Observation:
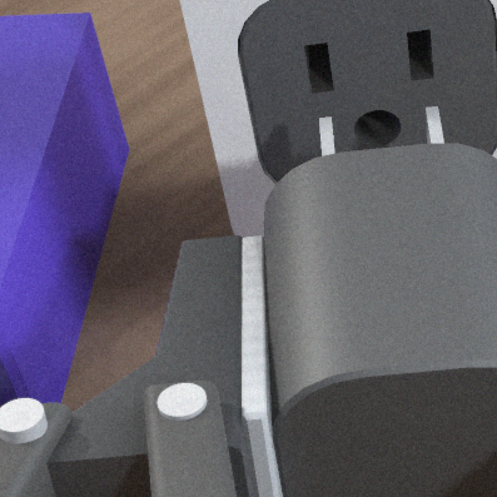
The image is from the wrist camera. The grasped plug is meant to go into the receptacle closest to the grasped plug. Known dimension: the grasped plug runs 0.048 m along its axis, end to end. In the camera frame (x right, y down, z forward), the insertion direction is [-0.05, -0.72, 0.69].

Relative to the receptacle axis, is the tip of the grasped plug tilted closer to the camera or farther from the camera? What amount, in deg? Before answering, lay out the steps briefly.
Tip at x=381, y=160
30 mm back along its center line: x=404, y=348
If it were straight, that would be at x=404, y=345
The difference has a component of 2.5 px farther from the camera
At about 5.94 px/mm, that's 2.5 / 5.94 = 0.4 mm
Its tail end leans asin(0.4 / 30) = 1° that way, so its tip points closer to the camera
Answer: closer, 1°

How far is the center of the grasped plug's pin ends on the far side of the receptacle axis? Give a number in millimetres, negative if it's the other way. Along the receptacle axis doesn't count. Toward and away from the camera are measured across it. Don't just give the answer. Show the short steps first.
Tip at x=381, y=160, receptacle at x=373, y=93
Gap along the axis ≈ 10.5 mm
Pushed straight in, it lands at x=374, y=105
Its miss has a component of 12.3 px farther from the camera
Scale that way ≈ 6.03 px/mm
Offset = 12.3 / 6.03 = 2.0 mm
Answer: 2.0

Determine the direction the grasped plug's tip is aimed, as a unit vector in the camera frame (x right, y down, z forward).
[-0.05, -0.73, 0.68]
